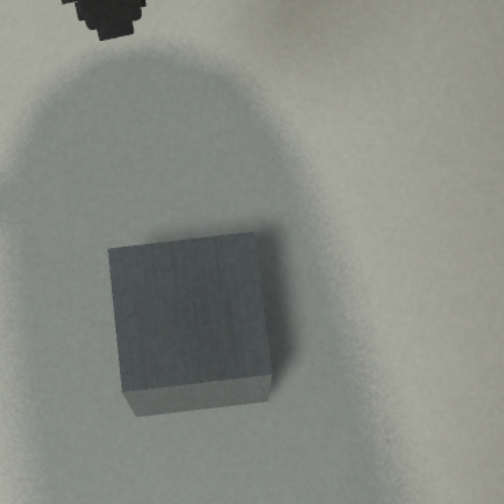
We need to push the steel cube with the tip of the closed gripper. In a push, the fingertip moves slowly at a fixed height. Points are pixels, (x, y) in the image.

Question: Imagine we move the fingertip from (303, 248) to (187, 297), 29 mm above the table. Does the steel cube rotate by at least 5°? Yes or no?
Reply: Yes
